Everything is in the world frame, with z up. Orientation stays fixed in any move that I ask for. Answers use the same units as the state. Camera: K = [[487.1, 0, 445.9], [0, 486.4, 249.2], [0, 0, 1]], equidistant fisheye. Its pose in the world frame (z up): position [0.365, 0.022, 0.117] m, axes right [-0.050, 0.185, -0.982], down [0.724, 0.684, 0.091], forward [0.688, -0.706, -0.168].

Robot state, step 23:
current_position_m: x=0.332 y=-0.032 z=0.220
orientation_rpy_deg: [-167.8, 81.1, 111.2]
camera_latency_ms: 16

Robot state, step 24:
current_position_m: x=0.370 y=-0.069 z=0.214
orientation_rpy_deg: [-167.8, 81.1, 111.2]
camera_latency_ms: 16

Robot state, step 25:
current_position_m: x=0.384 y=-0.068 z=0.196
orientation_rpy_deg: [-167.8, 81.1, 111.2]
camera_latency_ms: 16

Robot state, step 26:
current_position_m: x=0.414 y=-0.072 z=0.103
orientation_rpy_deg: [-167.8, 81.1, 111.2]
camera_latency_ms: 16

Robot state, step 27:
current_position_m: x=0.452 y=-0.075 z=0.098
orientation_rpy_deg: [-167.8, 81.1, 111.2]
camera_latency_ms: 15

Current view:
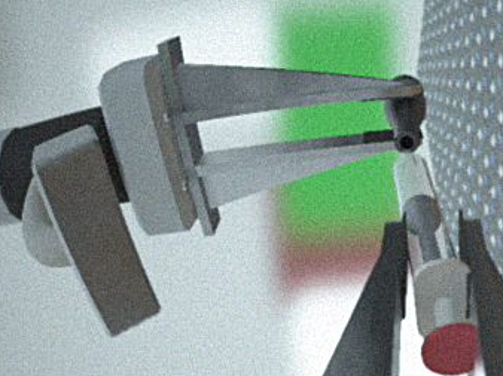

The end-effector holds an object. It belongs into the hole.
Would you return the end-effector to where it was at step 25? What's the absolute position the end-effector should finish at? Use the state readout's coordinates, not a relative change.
x=0.384 y=-0.068 z=0.196

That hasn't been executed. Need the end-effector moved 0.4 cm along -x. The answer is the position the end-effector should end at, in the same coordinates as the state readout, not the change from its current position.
x=0.448 y=-0.075 z=0.098

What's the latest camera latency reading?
15 ms
